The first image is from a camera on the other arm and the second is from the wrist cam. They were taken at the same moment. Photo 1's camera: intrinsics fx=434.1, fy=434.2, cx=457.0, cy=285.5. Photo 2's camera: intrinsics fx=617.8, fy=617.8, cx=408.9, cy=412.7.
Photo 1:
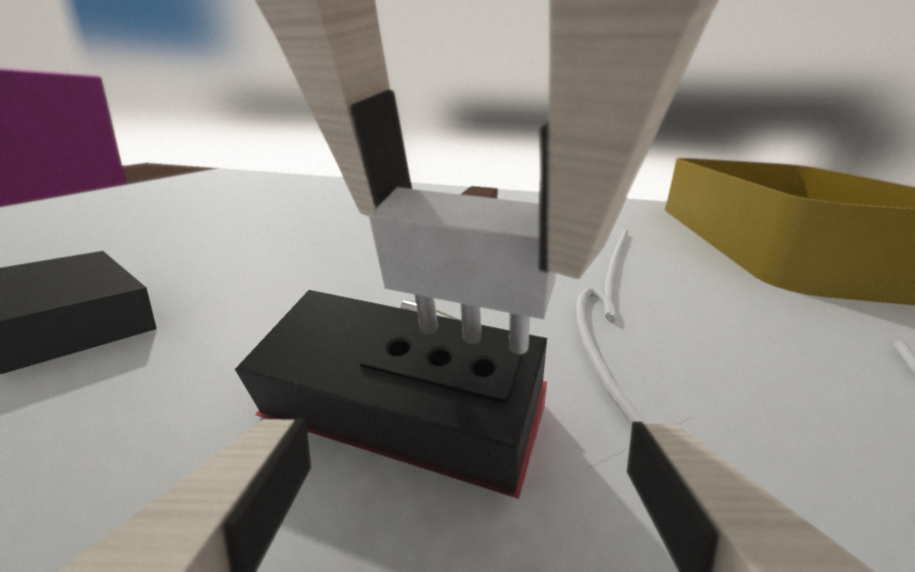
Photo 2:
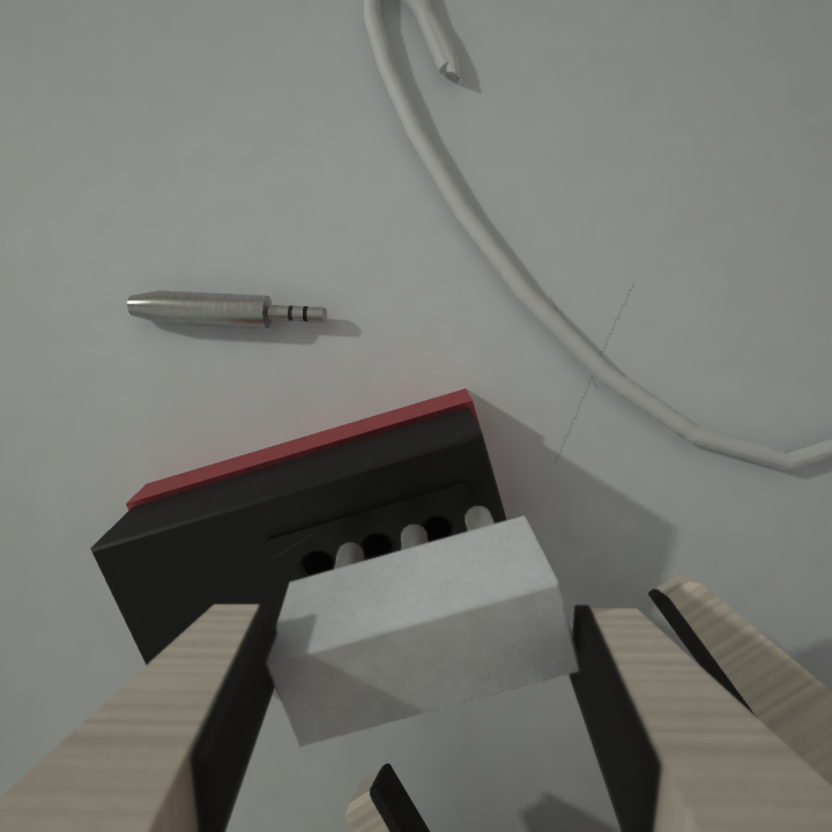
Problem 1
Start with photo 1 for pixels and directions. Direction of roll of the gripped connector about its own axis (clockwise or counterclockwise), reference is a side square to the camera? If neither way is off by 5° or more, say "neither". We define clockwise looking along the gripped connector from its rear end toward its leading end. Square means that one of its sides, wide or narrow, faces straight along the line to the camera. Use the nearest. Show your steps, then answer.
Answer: Across its leading end, its midline runs from [421, 325] to [527, 348]
Square to the camera, that would run from [416, 340] to [528, 333]
So it's rolled about 21° clockwise
=> clockwise

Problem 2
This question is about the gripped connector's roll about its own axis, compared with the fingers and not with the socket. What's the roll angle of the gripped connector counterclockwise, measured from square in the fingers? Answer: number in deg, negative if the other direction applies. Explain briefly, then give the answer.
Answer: Across its leading end, its midline runs from [421, 325] to [527, 348]
Square in the fingers, that would run from [429, 316] to [521, 360]
So it's rolled about 16° counterclockwise
=> 16

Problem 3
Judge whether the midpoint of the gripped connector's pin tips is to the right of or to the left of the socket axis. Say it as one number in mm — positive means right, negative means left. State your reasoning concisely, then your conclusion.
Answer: Leading end at [472, 337], socket at [439, 356]
Gap along the axis ≈ 6.0 mm
Pushed straight in, it lands at [473, 352]
Its miss has a component of 33.4 px right
Scale that way ≈ 3.8 px/mm
Offset = 33.4 / 3.8 = 8.8 mm
=> 8.8

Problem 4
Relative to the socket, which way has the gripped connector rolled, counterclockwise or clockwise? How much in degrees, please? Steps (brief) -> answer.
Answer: Across its leading end, its midline runs from [421, 325] to [527, 348]
Matched to the socket, that would run from [421, 326] to [527, 348]
So it's rolled about 0°
=> 0°

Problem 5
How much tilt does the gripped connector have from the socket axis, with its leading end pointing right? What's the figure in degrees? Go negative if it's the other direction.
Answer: 0
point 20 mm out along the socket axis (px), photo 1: [432, 298]
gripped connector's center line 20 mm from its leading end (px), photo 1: [468, 275]
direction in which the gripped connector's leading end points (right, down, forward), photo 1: [0.06, 0.77, 0.63]
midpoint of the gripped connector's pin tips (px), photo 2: [413, 536]
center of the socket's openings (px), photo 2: [377, 550]
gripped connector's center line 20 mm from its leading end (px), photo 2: [418, 596]
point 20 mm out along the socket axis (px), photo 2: [375, 608]
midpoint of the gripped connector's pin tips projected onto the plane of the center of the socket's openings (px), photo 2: [412, 522]

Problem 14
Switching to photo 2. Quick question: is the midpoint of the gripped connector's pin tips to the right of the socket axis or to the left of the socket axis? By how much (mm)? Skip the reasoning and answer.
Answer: 6.8 mm right

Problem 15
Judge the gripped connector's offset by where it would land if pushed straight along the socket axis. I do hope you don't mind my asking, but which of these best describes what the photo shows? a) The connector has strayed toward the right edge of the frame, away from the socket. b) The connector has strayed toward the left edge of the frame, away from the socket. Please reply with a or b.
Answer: a
